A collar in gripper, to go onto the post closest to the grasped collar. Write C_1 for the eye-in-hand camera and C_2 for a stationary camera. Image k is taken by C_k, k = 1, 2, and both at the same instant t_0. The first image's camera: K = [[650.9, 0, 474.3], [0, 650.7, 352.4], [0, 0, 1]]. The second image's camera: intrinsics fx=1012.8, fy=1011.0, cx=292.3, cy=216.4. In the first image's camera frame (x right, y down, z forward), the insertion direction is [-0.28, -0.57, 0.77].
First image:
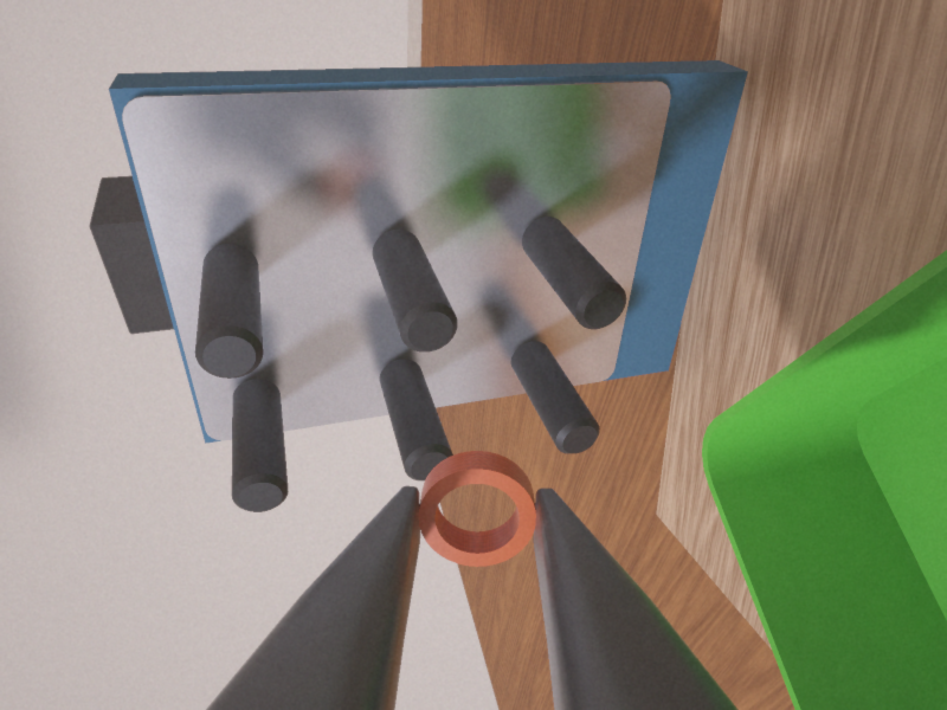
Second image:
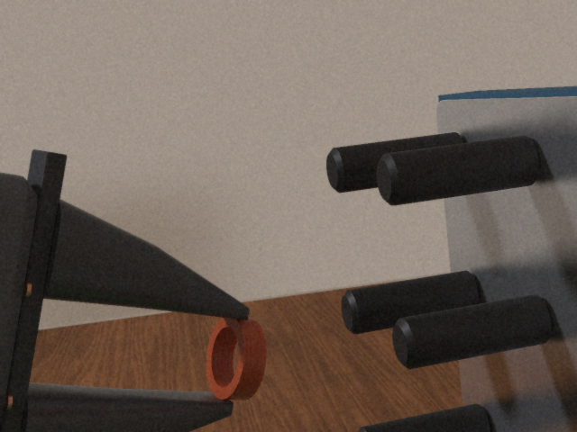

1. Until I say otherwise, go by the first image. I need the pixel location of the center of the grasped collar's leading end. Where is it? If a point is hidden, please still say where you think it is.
(477, 498)
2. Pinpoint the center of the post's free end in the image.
(430, 331)
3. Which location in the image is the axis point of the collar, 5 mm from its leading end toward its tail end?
(477, 510)
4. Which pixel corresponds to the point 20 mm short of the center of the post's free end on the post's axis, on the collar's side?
(447, 371)
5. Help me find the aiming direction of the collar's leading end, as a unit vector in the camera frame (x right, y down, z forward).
[0.01, -0.38, 0.92]
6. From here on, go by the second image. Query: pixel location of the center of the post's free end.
(399, 344)
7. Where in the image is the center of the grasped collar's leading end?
(246, 358)
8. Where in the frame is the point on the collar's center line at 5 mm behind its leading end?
(233, 357)
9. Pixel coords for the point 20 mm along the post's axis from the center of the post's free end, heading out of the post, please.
(343, 354)
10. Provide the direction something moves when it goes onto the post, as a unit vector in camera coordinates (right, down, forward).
[0.96, -0.14, 0.25]
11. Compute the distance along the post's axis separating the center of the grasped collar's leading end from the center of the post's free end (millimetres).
49
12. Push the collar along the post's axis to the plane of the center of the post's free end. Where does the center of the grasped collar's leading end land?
(380, 334)
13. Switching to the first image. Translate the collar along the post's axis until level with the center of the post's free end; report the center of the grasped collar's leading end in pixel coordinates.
(432, 382)
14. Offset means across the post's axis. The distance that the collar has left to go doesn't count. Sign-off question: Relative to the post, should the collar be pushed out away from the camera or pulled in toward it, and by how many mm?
In toward the camera, 18 mm
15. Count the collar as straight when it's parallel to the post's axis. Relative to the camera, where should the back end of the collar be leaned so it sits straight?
Away from the camera
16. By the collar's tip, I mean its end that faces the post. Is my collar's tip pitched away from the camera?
Yes.
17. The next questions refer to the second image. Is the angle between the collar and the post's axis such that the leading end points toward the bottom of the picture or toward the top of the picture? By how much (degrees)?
13° down
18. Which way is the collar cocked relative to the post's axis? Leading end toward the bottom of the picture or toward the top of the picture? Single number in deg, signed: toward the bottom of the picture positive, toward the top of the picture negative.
13
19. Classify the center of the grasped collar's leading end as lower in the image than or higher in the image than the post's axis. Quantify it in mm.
5 mm higher
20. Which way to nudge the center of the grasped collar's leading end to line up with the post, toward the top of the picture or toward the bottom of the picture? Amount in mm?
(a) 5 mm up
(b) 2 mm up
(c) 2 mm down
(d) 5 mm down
d
